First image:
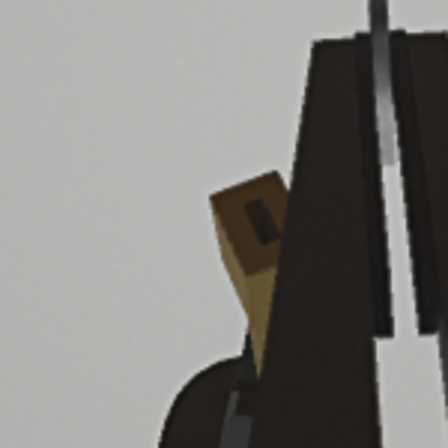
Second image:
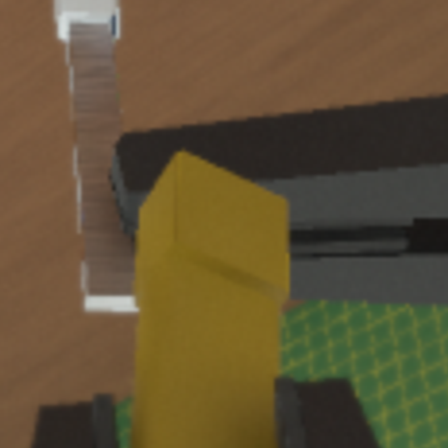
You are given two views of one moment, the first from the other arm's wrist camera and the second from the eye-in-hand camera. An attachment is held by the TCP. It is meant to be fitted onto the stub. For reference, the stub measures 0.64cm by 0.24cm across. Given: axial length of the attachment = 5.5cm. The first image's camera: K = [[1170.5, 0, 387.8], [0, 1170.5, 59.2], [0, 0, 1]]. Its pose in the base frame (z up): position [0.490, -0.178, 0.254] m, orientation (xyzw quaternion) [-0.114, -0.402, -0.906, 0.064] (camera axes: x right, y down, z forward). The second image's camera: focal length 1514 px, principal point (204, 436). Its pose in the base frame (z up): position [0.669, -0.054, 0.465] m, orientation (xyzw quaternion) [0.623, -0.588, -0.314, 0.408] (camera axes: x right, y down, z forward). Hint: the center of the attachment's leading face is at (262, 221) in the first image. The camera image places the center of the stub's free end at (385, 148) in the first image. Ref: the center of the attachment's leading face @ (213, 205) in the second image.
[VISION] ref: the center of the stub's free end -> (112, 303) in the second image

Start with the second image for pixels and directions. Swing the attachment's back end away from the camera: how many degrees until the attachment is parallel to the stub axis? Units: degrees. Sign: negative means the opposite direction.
3.1
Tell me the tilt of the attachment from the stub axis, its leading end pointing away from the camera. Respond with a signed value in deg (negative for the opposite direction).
3.1
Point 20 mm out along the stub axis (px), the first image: (391, 241)
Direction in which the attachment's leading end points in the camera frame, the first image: [0.00, -0.65, -0.76]
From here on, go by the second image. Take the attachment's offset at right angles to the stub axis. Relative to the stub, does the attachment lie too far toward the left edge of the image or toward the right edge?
It lies too far toward the right edge.
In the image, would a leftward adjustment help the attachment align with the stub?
Yes
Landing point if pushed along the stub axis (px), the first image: (260, 214)
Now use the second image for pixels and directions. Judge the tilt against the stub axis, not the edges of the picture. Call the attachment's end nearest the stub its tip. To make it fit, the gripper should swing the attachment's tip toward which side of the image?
Left
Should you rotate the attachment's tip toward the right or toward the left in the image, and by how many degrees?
Toward the left, 6.6°
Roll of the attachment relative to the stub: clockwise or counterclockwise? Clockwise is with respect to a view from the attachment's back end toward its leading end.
Clockwise
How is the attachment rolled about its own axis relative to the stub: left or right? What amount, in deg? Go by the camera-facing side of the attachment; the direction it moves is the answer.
Right, 21.5°
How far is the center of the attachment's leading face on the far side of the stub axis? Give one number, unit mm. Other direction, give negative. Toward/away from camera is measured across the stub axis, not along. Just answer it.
-14
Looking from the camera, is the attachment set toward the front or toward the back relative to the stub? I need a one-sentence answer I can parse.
It is set toward the front.
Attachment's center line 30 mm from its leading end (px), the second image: (208, 395)
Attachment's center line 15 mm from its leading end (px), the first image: (270, 279)
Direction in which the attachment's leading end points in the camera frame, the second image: [0.02, -0.72, 0.69]
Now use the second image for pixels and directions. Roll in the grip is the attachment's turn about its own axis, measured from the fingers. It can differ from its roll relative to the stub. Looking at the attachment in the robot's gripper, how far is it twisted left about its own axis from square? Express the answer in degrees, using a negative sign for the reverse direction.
-31.7
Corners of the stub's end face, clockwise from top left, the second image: (86, 295), (140, 296), (138, 311), (85, 309)
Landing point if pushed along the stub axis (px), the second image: (211, 197)
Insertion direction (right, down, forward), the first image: [-0.04, -0.73, -0.68]
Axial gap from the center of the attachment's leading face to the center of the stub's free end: 1 mm
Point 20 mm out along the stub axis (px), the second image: (123, 429)
